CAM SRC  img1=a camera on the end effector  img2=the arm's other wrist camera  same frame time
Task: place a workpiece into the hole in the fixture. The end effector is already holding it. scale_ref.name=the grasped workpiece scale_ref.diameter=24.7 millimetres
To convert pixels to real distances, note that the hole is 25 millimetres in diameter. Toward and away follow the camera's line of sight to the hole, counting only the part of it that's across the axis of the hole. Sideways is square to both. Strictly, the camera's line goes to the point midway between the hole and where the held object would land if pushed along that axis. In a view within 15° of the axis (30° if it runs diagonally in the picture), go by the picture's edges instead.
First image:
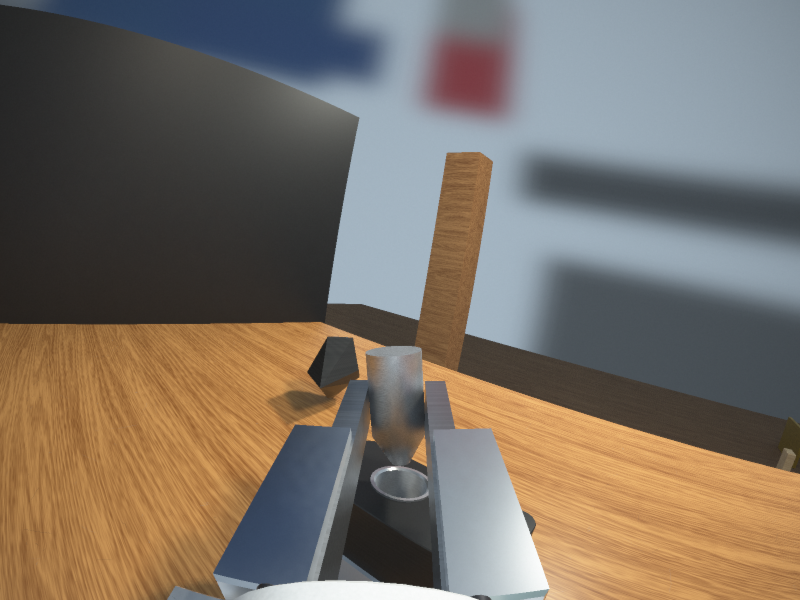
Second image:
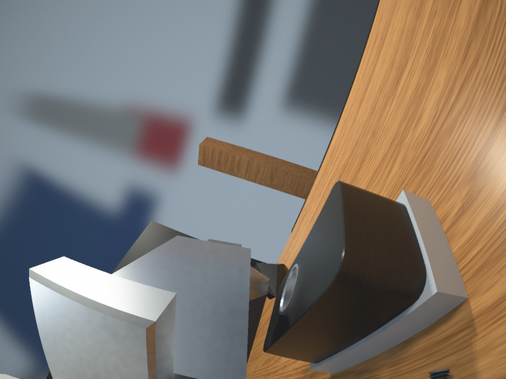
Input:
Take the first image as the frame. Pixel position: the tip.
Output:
[400, 461]

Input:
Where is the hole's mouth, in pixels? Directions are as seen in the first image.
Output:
[401, 482]

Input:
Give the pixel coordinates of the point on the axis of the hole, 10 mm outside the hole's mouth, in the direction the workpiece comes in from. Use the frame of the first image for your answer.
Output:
[405, 465]

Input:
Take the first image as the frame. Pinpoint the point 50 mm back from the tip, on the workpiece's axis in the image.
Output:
[394, 359]

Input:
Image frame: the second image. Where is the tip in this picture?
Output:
[268, 286]

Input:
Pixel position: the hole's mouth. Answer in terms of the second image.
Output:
[288, 289]

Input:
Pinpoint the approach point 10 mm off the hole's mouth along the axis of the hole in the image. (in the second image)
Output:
[271, 283]

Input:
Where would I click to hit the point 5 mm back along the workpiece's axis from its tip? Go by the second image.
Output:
[259, 285]

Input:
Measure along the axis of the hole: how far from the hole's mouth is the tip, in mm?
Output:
11.1 mm

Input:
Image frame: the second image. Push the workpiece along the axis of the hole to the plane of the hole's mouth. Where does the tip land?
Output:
[286, 292]

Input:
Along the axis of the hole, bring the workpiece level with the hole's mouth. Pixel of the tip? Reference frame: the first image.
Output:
[396, 480]

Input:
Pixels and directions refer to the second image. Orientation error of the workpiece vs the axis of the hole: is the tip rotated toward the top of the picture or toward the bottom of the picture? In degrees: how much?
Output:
Up, 11°

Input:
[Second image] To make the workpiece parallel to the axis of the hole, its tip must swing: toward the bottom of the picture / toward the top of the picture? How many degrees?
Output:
Down, 11°

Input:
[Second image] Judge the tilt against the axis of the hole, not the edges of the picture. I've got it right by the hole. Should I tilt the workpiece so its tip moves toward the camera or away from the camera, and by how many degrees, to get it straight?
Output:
Tip away from the camera, 7°

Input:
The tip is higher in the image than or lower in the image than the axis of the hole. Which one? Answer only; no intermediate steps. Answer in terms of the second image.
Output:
Lower

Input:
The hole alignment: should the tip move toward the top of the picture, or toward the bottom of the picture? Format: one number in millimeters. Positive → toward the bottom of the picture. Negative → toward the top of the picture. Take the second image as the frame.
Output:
-1.9
